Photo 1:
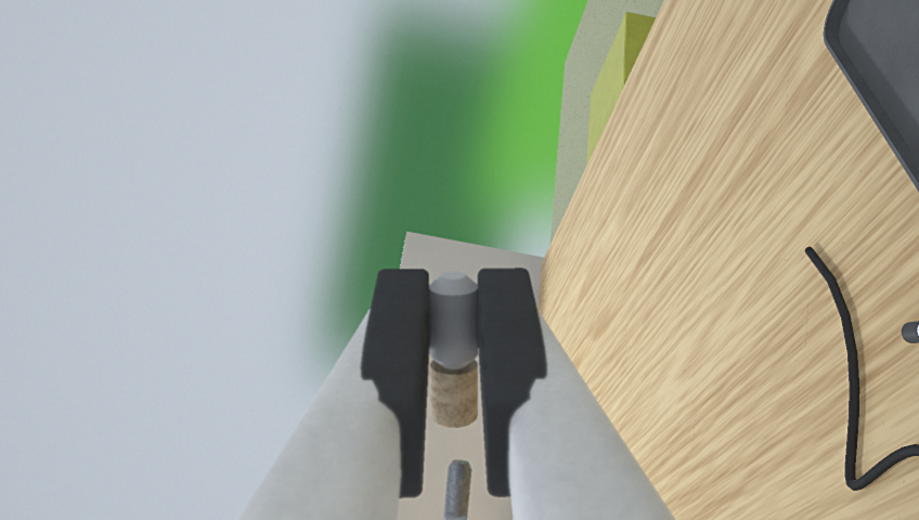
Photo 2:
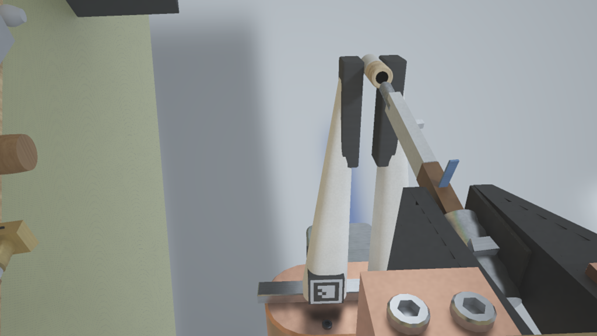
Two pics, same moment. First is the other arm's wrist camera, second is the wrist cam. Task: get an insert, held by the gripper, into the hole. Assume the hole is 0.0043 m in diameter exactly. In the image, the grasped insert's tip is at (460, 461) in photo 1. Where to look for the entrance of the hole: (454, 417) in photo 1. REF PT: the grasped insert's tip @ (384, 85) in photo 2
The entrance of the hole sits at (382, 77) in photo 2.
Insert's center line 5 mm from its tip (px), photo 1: (457, 492)
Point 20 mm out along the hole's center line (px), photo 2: (397, 95)
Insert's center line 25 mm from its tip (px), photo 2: (411, 139)
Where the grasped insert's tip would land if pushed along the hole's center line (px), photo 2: (379, 79)
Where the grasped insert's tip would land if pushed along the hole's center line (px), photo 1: (460, 419)

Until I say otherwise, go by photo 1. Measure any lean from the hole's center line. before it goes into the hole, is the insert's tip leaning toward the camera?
no

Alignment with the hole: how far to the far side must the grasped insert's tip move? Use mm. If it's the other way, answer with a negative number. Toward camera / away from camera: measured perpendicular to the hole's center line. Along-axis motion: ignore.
0.5

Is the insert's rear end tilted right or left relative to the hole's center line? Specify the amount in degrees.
6° left

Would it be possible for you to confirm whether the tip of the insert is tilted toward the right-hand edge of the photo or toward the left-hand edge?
It is tilted toward the right-hand edge.

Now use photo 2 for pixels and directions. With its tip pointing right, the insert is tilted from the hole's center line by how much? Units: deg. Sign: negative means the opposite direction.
-6

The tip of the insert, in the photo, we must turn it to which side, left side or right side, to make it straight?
right
